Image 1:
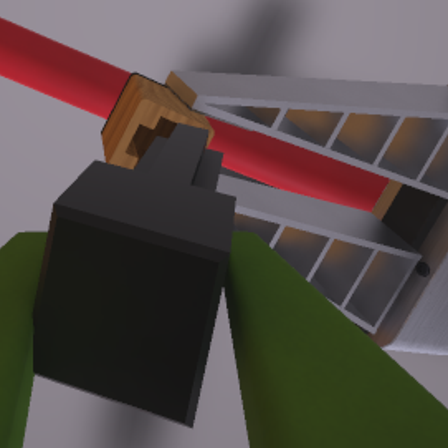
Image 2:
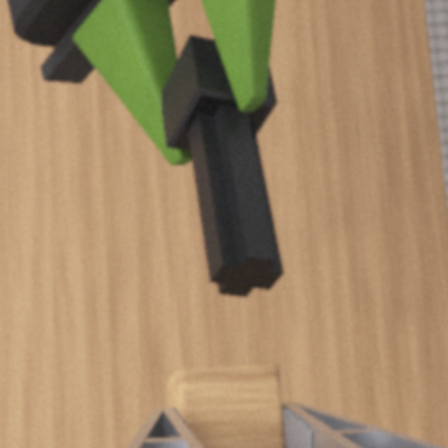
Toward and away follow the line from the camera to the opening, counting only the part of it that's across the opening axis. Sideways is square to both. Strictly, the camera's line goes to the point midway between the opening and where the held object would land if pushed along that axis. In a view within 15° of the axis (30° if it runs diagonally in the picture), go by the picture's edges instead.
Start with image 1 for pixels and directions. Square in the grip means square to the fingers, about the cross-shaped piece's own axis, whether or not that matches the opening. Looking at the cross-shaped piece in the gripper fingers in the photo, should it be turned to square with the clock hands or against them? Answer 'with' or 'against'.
against

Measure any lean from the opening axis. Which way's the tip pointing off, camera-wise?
Away from the camera.

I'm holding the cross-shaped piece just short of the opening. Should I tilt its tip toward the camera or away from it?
Toward the camera.

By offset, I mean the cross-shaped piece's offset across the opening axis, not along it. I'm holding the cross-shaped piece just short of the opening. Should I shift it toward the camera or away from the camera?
I should shift it away from the camera.

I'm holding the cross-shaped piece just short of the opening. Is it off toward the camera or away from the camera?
It's off toward the camera.

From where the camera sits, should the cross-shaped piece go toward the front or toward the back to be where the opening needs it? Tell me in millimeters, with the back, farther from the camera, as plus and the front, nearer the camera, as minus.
+6.4 mm

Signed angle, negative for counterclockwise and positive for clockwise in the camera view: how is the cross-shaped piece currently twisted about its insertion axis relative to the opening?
-16°

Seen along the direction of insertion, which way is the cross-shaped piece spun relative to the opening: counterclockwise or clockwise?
It's spun counterclockwise.

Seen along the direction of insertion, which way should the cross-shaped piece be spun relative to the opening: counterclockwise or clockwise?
It should be spun clockwise.

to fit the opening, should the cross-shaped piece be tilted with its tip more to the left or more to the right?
left

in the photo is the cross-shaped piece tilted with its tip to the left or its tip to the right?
right

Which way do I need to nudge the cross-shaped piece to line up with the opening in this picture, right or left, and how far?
Left, 5.0 mm
